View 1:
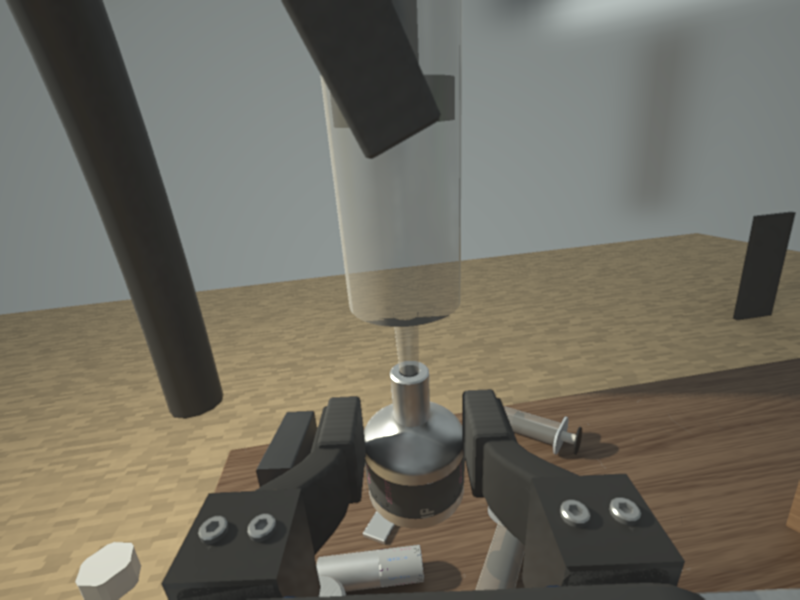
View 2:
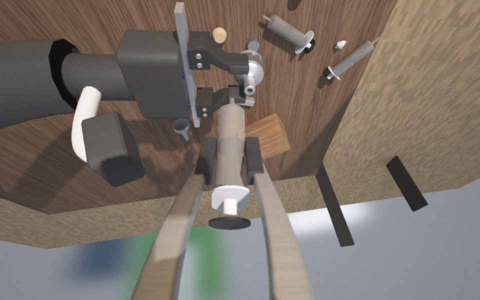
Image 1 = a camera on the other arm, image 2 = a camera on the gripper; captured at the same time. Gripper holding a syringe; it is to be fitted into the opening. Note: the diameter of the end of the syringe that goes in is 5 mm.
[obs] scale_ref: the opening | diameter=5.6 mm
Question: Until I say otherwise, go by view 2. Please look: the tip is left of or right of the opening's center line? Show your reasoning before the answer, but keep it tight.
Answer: Tip at x=231, y=99, opening at x=249, y=91
Gap along the axis ≈ 12.0 mm
Pushed straight in, it lands at x=232, y=90
Its miss has a component of 17.7 px left
Scale that way ≈ 1.09 px/mm
Offset = 17.7 / 1.09 = 16.2 mm
So: left

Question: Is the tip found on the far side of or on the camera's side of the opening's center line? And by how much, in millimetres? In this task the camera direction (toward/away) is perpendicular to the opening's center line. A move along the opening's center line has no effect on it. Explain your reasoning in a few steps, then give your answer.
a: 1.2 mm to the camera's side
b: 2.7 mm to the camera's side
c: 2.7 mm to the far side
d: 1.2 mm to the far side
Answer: View 2: tip at x=231, y=99, opening at x=249, y=91
View 1: tip at x=409, y=369, opening at x=409, y=370
Let g be the gap along the axis, d the offset away from view 2's camera, and s the offset to the right in view 2
s ≈ -16.3 mm
In view 2 it looks 6.2 mm out along the axis: 0.66 g + 0.75 d + 0.05 s = 6.2
In view 1 it looks -0.1 mm across the axis (right is positive): 1.0 d - 0.07 s = -0.1
Solving: g = 12.0 mm, d = -1.2 mm
So: a

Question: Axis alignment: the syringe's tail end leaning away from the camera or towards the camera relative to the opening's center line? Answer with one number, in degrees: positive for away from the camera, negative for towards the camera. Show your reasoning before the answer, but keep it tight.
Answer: If it were straight, the syringe would be seen about 43° from end-on
It's seen about 43° from end-on
Its tail end leans 43 - 43 = 0°
So: 0

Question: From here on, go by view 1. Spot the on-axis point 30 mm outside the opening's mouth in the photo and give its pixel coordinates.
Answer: x=403, y=263

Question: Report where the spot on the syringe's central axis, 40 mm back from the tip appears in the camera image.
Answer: x=397, y=174

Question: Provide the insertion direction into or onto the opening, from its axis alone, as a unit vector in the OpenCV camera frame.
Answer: [0.06, 0.90, 0.43]

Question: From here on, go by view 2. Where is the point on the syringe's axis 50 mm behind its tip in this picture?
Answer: x=231, y=146

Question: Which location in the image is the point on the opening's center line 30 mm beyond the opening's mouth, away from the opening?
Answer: x=250, y=115

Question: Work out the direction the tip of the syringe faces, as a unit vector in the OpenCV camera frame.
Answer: [-0.01, -0.84, 0.55]

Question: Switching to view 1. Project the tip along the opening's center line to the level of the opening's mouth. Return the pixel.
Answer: x=411, y=413
